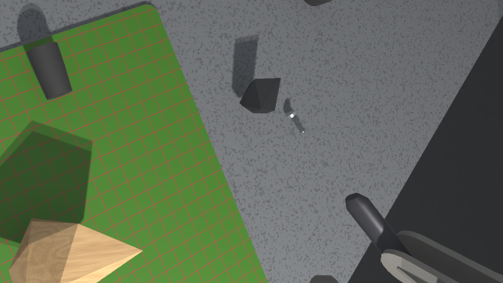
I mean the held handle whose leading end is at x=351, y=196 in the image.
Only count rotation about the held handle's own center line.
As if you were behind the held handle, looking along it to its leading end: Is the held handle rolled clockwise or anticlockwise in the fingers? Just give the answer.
clockwise
